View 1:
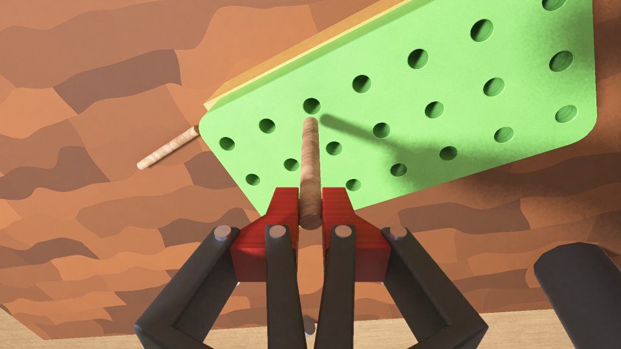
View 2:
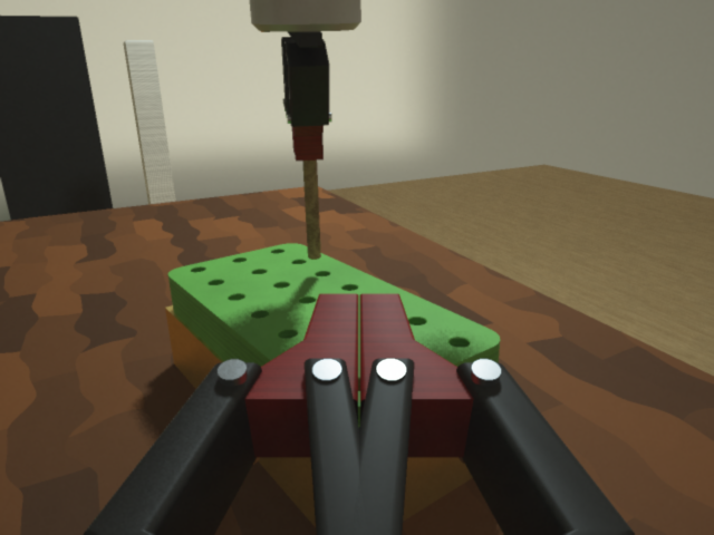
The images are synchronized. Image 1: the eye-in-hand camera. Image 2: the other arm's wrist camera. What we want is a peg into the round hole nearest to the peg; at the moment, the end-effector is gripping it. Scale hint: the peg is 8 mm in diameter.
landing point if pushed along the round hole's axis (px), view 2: (315, 274)
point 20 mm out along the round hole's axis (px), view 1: (307, 123)
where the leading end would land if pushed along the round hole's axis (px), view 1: (312, 114)

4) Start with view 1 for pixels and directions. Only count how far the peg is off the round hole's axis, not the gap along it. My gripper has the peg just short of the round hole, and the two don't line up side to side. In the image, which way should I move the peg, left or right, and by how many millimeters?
Left, 1.4 mm
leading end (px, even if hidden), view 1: (310, 123)
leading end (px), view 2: (314, 257)

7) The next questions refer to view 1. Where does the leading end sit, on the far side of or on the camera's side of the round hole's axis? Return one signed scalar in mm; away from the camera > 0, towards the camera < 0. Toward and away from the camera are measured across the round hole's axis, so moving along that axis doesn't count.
4.3

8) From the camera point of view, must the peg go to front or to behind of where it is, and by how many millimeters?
To front, 4.3 mm
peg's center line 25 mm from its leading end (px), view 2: (312, 218)
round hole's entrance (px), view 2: (322, 273)
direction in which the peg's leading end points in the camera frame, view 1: [0.00, -0.57, 0.82]
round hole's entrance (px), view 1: (311, 106)
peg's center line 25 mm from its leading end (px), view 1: (310, 148)

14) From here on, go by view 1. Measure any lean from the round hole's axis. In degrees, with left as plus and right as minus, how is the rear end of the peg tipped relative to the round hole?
-6°
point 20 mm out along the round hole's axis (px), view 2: (321, 242)
